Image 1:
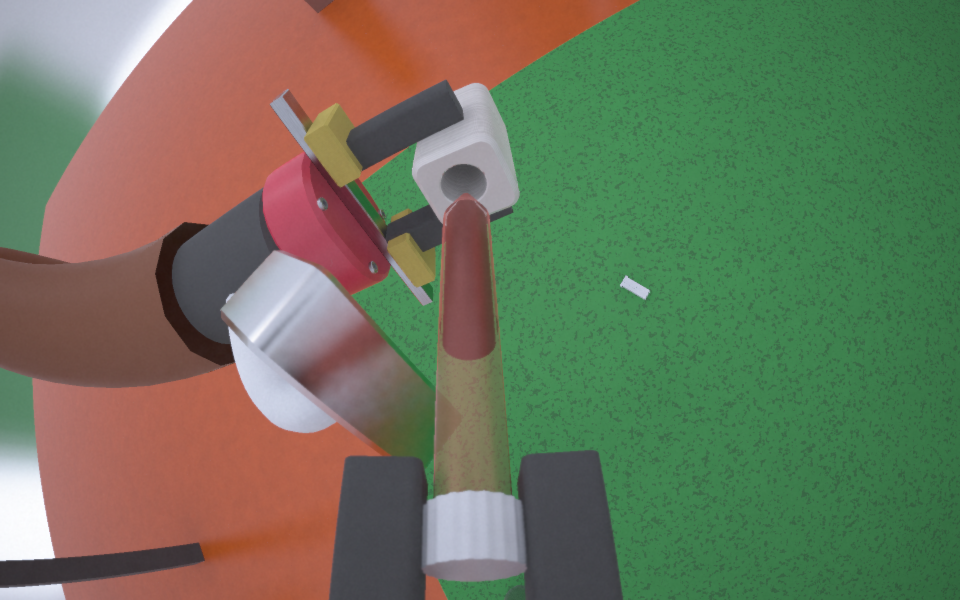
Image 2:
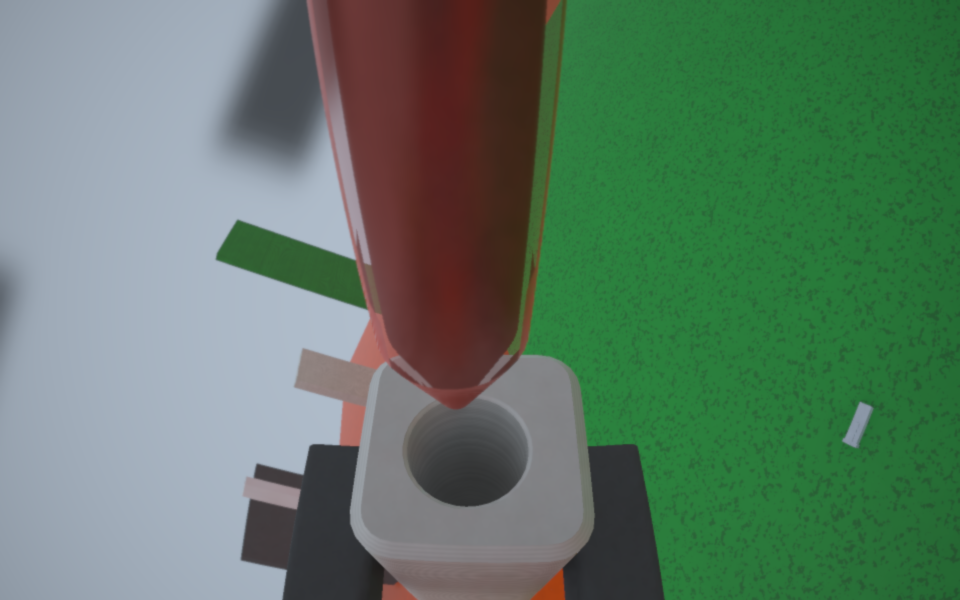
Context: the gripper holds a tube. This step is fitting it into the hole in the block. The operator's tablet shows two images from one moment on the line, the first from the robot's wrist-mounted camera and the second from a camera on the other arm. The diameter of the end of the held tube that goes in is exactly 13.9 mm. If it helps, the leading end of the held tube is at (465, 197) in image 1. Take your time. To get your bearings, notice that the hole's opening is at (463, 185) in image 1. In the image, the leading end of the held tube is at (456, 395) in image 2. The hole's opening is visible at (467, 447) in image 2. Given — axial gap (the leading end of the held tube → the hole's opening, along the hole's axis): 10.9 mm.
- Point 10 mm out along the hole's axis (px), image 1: (463, 200)

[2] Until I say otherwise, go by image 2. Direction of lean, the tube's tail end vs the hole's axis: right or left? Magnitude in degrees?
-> 0°
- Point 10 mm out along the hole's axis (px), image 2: (466, 410)
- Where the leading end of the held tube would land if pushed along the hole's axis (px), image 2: (458, 438)

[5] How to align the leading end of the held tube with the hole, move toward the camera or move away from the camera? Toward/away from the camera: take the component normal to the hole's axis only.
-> Toward
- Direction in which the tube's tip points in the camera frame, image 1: [-0.02, -0.70, 0.71]
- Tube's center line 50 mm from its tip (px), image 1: (468, 308)

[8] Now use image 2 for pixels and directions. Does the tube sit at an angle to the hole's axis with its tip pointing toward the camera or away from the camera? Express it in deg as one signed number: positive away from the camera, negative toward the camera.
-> 0
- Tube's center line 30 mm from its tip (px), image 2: (443, 146)
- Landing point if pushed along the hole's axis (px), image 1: (465, 181)
